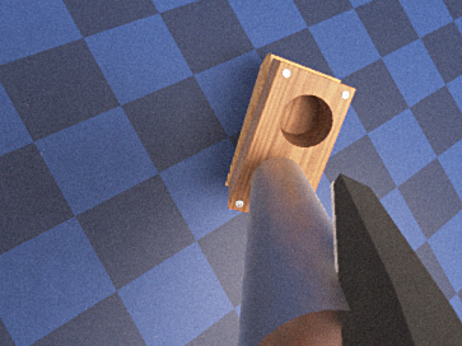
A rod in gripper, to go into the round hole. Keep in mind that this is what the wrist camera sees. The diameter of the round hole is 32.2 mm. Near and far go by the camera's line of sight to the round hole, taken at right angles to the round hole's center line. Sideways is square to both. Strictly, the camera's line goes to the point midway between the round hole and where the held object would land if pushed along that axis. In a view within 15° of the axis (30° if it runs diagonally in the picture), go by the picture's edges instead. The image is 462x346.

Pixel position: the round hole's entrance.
(306, 121)
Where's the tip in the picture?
(278, 184)
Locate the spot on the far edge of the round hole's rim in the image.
(318, 144)
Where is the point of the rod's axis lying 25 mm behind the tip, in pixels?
(281, 197)
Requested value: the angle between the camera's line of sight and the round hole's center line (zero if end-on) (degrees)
17.8
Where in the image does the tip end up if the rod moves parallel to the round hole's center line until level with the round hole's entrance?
(277, 178)
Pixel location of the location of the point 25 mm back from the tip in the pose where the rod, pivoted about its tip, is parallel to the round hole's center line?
(285, 203)
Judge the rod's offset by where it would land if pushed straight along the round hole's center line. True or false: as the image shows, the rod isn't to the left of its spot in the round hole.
False
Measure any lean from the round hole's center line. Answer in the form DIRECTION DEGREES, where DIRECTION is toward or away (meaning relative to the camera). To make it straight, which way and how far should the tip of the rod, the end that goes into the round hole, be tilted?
toward 8.9
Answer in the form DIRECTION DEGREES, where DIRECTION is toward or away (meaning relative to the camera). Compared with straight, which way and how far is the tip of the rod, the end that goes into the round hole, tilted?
away 8.9
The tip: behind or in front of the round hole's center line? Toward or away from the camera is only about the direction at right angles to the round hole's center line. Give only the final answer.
behind
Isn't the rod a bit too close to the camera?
No
